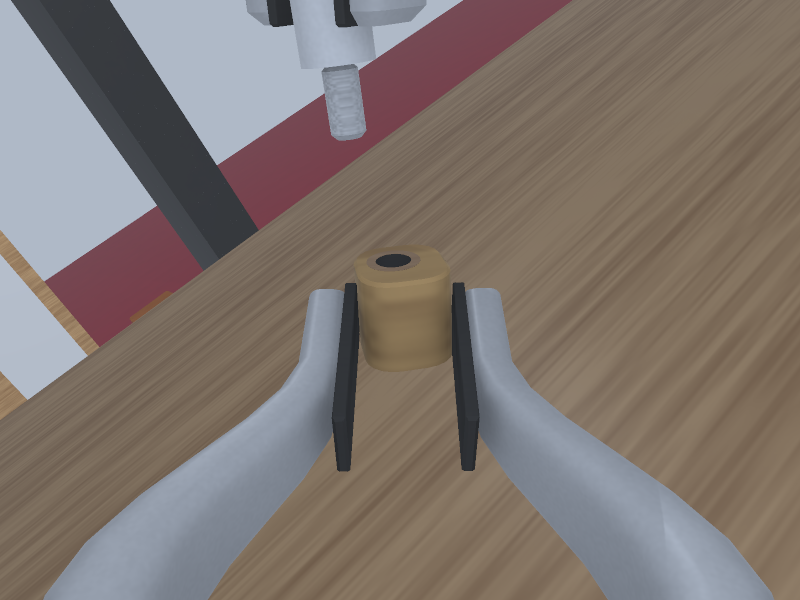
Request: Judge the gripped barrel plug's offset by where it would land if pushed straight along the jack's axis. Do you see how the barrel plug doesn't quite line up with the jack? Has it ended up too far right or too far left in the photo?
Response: It's ended up too far left.
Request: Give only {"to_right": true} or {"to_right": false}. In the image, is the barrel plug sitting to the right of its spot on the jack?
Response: {"to_right": false}
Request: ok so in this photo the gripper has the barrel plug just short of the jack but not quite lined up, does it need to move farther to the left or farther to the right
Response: farther to the right
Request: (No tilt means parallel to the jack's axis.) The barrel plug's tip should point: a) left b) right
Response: a
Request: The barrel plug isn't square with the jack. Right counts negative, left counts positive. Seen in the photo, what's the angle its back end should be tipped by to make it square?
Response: -4°
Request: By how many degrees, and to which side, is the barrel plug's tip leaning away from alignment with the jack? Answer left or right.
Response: 4 degrees, right
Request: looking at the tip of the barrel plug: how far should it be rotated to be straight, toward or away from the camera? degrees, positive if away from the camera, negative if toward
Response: +3°
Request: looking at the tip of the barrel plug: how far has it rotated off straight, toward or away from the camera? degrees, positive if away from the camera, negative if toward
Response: -3°
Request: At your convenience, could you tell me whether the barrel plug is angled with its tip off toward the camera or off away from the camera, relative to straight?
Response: Toward
